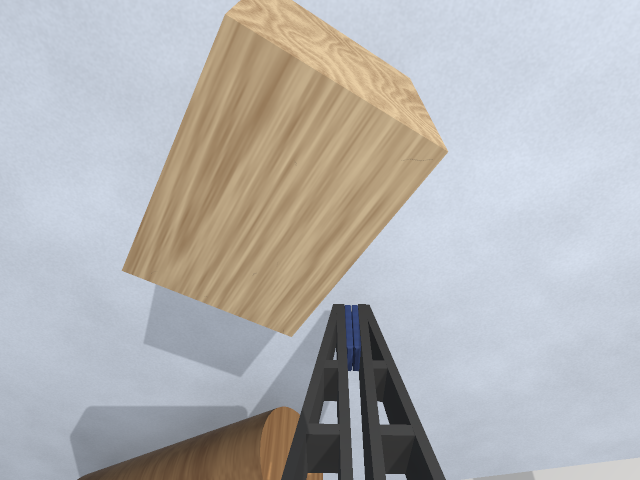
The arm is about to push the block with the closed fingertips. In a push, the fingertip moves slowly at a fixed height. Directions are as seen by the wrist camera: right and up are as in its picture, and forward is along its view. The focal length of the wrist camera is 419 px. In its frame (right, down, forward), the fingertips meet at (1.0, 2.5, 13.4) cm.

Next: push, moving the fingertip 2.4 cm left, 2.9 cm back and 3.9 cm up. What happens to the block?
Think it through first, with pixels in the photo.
The push goes from (350, 316) to (261, 182).
In the photo, it goes mostly up.
The center of mass is at (277, 166). Projected to the push's height, it's at (283, 137).
The push's line passes left of the center of mass.
Pushing up, left of the center of mass, turns it clockwise.
Answer: It slides, and turns clockwise by about 25° (seen from above).
